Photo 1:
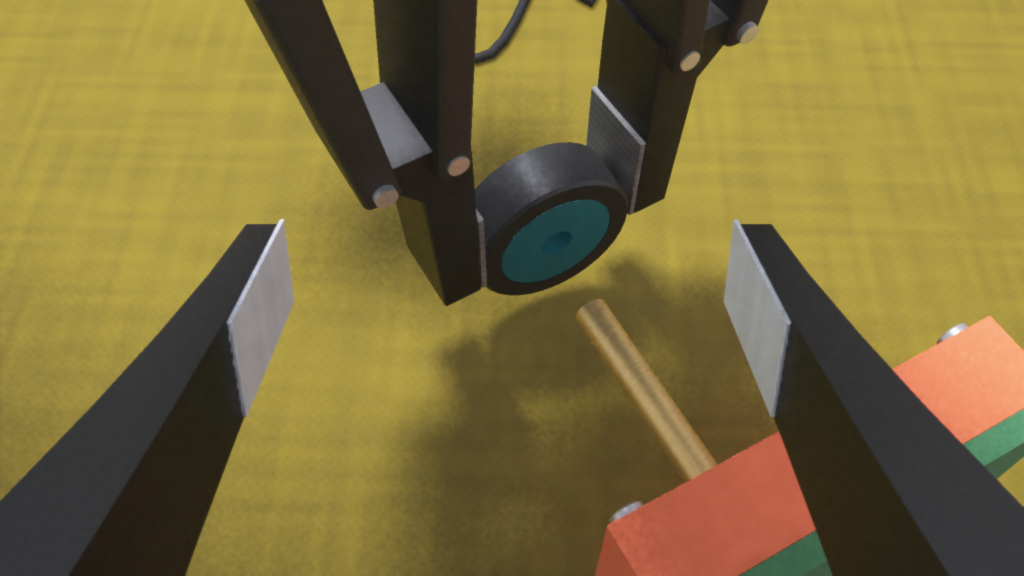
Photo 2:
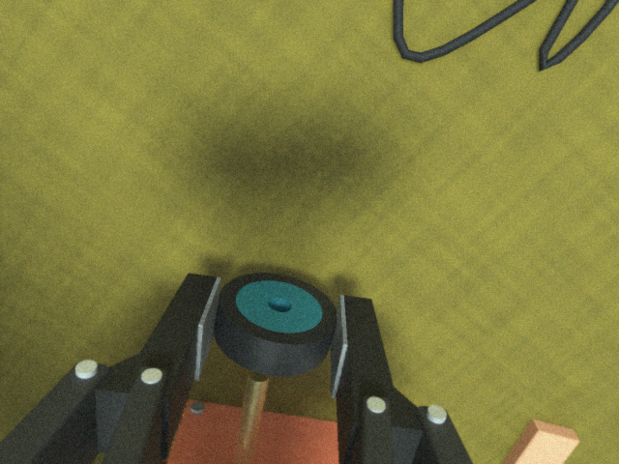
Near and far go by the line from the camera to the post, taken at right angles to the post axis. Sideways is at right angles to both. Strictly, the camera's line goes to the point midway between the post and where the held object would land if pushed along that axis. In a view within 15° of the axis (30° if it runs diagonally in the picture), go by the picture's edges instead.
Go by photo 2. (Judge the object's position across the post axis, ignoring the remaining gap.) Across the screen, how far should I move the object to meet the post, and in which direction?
2.0 mm to the left
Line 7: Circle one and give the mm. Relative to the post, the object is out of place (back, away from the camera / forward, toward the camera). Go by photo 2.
Forward, toward the camera, 1.6 mm
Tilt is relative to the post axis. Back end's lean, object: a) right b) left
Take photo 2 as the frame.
a
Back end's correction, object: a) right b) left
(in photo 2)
b
